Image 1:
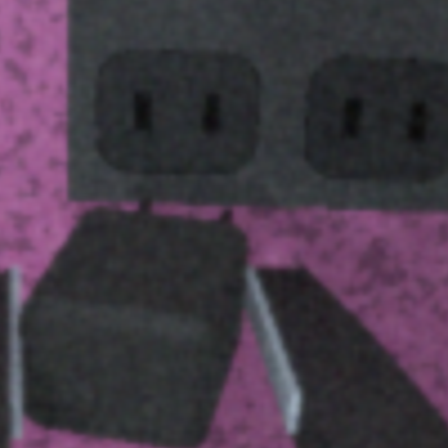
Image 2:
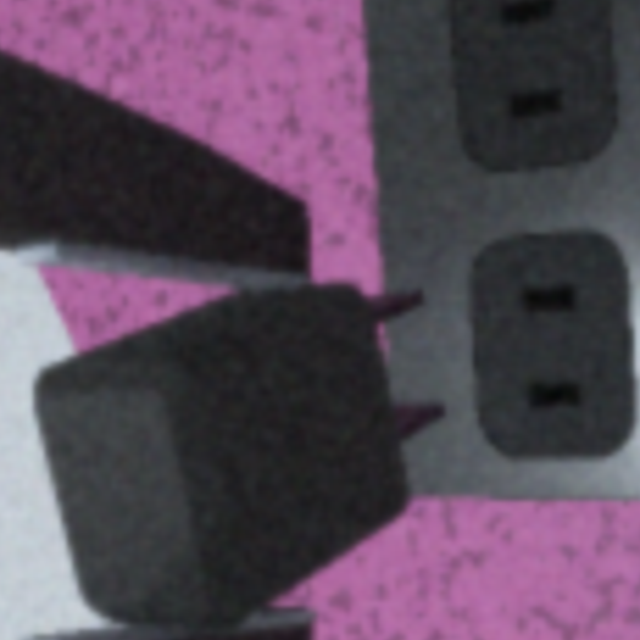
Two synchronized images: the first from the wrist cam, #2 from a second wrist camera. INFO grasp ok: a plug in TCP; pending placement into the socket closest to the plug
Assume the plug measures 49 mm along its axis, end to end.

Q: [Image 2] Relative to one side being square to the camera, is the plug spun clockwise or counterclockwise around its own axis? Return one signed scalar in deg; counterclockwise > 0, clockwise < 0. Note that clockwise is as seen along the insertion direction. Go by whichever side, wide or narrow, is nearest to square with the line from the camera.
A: -20
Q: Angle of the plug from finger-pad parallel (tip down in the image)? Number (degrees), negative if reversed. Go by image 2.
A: -18
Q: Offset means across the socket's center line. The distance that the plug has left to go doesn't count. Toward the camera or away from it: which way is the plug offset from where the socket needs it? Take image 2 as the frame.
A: Toward
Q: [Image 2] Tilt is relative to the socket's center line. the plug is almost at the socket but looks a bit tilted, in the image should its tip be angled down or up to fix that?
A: its tip should be angled down.
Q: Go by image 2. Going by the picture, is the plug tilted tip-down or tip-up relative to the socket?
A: tip-up
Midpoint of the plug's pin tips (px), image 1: [187, 220]
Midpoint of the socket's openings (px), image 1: [177, 113]
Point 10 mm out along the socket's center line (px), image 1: [178, 132]
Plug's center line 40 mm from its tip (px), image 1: [127, 347]
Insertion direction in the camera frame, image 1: [0.11, -0.42, 0.90]
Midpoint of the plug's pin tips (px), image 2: [411, 353]
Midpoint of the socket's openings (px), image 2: [551, 346]
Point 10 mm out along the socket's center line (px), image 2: [514, 350]
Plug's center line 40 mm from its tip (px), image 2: [185, 471]
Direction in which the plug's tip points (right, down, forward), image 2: [0.58, -0.33, 0.75]
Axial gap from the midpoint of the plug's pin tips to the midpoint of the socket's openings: 39 mm
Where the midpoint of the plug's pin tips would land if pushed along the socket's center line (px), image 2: [574, 339]
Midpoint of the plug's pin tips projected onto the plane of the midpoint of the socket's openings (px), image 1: [181, 131]
